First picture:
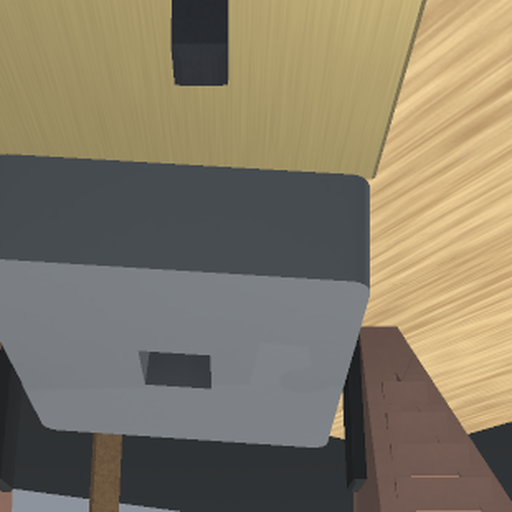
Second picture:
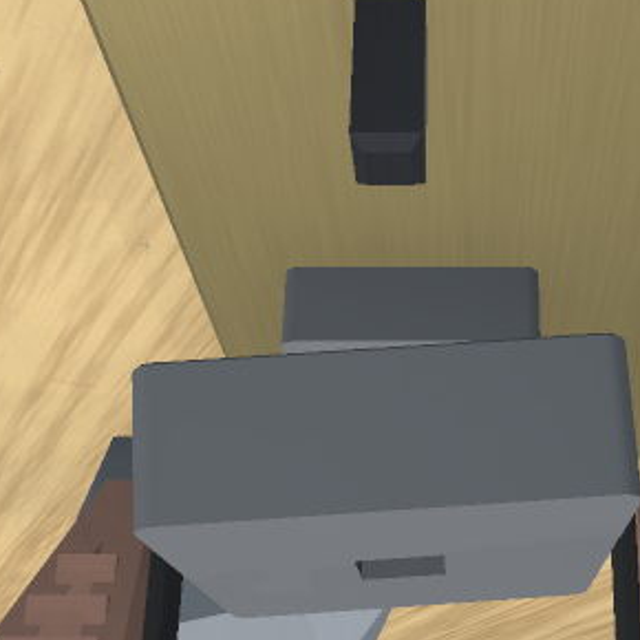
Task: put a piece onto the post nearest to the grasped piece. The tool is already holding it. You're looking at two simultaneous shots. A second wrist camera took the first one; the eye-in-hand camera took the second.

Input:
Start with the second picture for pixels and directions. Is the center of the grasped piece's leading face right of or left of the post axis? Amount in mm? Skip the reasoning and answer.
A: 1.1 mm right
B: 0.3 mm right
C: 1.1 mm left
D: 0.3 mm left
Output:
A
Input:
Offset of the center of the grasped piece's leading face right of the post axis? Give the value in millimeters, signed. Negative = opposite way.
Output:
1.1
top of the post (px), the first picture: (200, 72)
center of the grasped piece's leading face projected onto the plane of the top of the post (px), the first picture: (191, 73)
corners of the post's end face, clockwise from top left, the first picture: (181, 59), (218, 59), (218, 85), (183, 85)
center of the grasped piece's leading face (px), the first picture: (187, 276)
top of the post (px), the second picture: (388, 169)
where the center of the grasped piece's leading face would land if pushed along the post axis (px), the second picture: (399, 168)
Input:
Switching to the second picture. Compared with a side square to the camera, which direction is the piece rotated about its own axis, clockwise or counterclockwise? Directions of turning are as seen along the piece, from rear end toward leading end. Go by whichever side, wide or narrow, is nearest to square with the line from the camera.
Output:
counterclockwise
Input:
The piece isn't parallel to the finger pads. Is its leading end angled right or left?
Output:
left
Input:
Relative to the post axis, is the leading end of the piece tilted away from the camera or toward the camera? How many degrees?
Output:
6.9° toward
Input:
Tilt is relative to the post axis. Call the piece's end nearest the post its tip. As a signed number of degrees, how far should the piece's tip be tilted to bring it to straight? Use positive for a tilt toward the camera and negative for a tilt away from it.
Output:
-6.9°
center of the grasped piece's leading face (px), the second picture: (393, 433)
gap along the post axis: 27.4 mm
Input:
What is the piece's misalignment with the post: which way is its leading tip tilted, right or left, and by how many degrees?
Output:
Left, 4.7 degrees
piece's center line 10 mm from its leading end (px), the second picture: (400, 547)
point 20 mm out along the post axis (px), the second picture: (383, 356)
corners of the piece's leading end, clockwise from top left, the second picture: (125, 362), (628, 329), (574, 480), (232, 504)
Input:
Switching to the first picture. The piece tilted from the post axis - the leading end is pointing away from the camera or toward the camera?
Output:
away
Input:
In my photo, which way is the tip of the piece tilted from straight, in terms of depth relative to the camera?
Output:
Away from the camera
